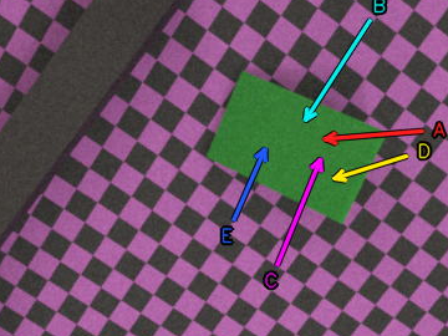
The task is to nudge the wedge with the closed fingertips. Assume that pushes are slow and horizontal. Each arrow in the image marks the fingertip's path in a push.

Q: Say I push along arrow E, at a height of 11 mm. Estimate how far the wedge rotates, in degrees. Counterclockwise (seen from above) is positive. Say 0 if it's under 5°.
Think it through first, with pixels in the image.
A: The push goes from [233, 219] to [264, 149].
In the image, it goes mostly up.
The center of mass is at [308, 152].
The push's line passes left of the center of mass.
Pushing up, left of the center of mass, turns it clockwise.
Answer: -28
